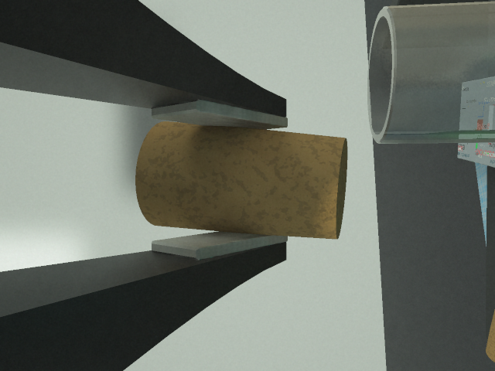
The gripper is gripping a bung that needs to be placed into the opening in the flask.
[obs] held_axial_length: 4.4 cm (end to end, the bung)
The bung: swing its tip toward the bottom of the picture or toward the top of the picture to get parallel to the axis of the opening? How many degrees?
3.3° up
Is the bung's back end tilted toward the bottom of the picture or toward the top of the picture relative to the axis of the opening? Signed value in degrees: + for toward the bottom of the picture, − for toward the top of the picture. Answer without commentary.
-3.3
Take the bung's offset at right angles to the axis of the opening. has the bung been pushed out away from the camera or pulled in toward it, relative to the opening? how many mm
pulled in toward the camera, 5 mm
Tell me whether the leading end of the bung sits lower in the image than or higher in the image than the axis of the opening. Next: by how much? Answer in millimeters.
24 mm lower
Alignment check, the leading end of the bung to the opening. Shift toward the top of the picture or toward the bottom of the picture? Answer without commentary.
up
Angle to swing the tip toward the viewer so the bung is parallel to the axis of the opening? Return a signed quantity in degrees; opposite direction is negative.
-11.4
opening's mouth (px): (378, 77)
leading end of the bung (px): (342, 188)
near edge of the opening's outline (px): (391, 68)
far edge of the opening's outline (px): (368, 84)
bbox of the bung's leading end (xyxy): [335, 138, 347, 239]
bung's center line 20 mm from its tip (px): (254, 181)
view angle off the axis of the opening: 79.1°
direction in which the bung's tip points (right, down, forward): [0.95, 0.08, -0.30]
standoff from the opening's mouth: 8 mm
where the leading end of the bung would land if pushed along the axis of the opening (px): (380, 188)
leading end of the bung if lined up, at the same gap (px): (341, 78)
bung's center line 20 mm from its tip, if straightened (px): (251, 188)
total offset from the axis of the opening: 25 mm
